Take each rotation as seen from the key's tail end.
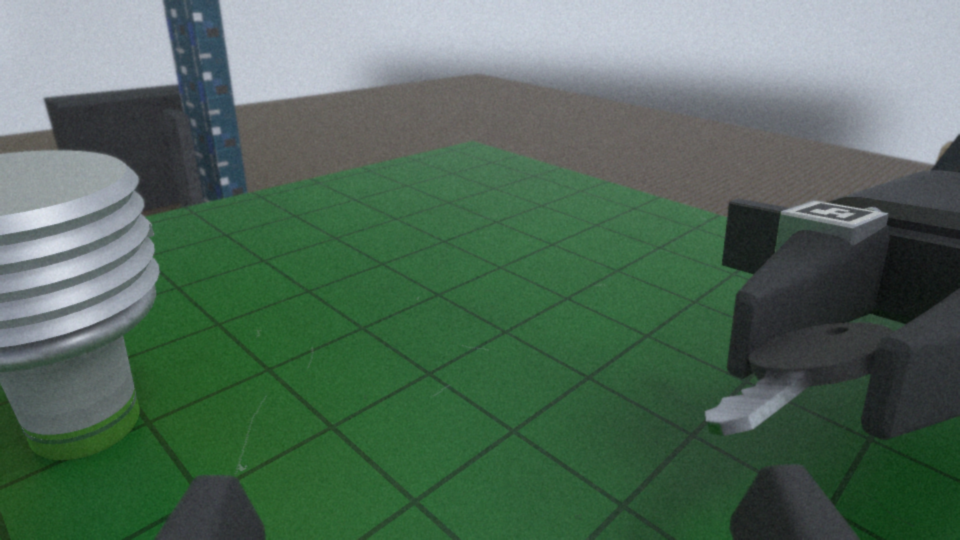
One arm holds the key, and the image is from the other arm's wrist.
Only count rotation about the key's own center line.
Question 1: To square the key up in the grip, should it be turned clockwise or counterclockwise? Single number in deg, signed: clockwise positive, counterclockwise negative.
-22.7
